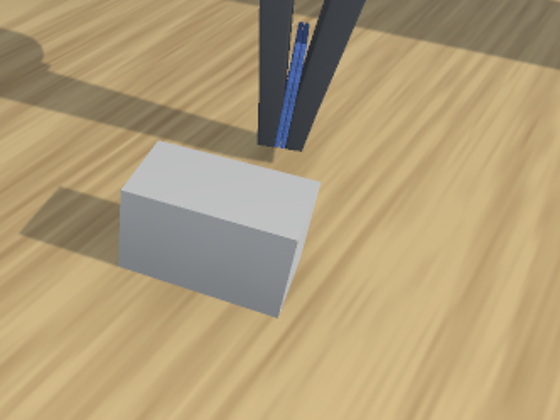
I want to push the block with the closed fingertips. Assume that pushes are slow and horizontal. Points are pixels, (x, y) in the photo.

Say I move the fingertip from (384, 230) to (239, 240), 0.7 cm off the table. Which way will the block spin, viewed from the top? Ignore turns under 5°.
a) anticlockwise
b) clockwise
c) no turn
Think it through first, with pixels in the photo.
In the photo, it goes mostly left.
The center of mass is at (215, 225). Projected to the push's height, it's at (213, 243).
The push's line passes through the center of mass.
Pushing left, through the center of mass, slides it with almost no turn.
Answer: c
